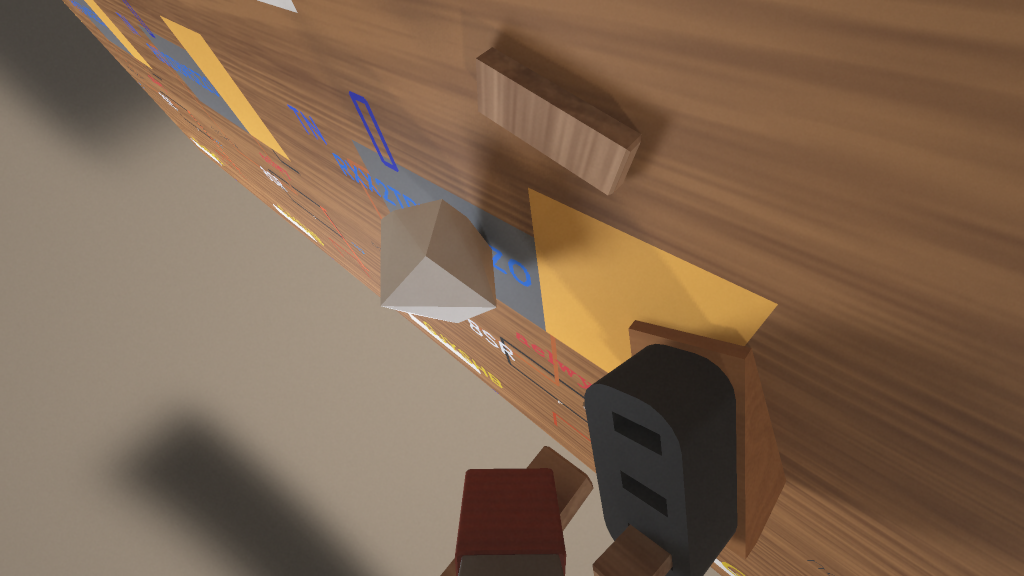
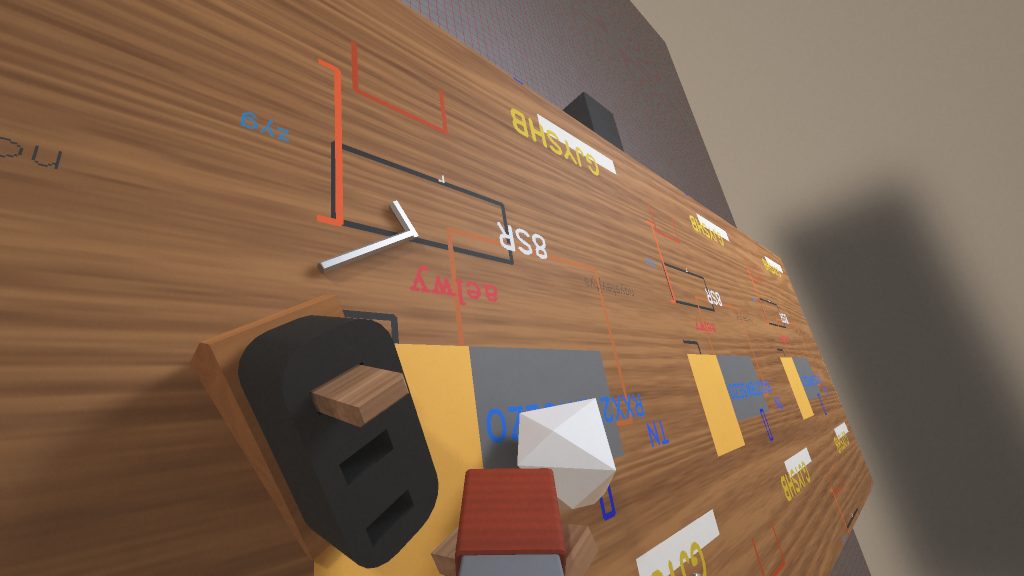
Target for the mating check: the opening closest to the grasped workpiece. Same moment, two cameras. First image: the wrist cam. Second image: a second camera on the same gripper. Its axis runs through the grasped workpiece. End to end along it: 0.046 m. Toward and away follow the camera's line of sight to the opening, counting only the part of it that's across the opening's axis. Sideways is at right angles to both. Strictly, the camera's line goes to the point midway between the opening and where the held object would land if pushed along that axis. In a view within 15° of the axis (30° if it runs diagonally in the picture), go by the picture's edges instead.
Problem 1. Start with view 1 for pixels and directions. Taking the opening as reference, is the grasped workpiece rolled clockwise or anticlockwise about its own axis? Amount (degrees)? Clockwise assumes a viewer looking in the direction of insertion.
clockwise, 6°
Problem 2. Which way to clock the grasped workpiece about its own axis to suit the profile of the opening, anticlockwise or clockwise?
anticlockwise
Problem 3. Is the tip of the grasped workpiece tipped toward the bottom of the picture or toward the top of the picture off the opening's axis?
up
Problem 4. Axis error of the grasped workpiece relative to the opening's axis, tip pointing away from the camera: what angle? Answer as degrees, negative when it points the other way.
-16
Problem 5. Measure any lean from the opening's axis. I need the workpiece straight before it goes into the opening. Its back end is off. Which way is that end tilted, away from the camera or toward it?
Away from the camera.
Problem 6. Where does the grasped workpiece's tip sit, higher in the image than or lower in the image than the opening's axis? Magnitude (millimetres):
higher, 4.7 mm
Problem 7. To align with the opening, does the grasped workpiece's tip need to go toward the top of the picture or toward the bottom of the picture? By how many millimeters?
down, 4.7 mm
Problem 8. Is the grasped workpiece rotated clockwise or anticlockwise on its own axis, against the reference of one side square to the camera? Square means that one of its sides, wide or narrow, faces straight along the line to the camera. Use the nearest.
anticlockwise
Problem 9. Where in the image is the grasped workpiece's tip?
(569, 463)
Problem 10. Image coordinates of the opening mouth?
(635, 432)
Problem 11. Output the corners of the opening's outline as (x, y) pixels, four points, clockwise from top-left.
(611, 411), (660, 434), (662, 456), (614, 430)
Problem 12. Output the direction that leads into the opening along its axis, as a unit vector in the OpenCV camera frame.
[0.78, -0.36, 0.51]
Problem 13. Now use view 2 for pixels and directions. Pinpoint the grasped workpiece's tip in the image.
(453, 542)
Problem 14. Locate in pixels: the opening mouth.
(391, 517)
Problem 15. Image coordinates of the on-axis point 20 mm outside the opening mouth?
(434, 541)
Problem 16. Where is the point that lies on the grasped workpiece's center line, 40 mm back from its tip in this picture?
(559, 560)
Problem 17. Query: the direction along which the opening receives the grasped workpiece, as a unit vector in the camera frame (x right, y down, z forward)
[-0.80, -0.01, 0.60]
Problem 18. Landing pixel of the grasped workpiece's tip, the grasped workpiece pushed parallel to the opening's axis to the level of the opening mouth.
(403, 515)
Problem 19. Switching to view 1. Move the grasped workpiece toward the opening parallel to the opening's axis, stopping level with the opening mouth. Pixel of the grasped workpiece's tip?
(624, 419)
